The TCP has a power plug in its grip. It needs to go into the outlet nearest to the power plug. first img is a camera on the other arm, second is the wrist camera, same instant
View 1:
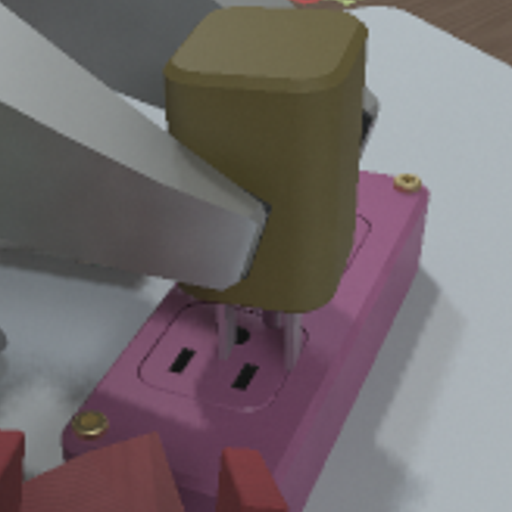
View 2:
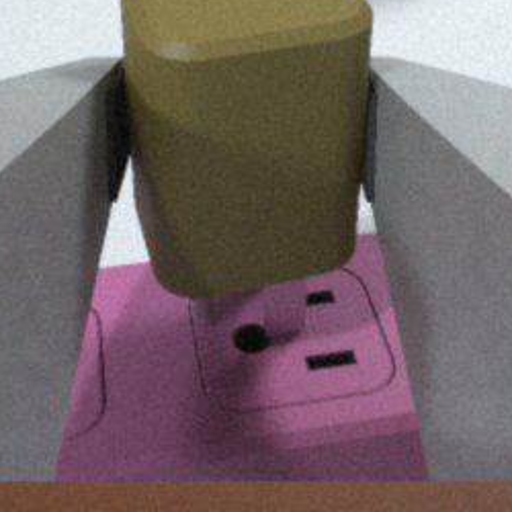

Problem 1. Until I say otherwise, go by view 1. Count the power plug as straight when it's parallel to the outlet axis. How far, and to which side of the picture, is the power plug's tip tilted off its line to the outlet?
2° to the right
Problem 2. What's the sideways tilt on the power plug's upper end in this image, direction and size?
Left, 2°
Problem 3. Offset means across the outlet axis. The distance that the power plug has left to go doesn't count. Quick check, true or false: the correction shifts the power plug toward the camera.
True
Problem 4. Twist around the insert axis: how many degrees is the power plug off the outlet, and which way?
6°, counterclockwise
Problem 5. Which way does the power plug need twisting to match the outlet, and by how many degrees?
Clockwise, 6°
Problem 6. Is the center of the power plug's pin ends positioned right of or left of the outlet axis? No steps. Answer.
right
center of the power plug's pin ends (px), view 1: (266, 340)
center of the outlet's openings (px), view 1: (223, 352)
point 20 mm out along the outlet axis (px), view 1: (224, 265)
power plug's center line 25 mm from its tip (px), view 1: (267, 228)
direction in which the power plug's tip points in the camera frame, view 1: [0.08, 0.76, 0.64]
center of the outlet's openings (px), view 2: (288, 333)
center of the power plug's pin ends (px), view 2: (241, 307)
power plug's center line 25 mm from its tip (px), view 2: (241, 186)
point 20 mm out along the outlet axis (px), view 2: (290, 234)
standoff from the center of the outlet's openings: 0.3 mm
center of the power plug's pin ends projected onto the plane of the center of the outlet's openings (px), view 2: (241, 308)
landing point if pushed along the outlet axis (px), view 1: (266, 341)
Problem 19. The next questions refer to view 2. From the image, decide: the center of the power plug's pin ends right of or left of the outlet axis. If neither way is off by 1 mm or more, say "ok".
left
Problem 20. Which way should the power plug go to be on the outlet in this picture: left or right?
right
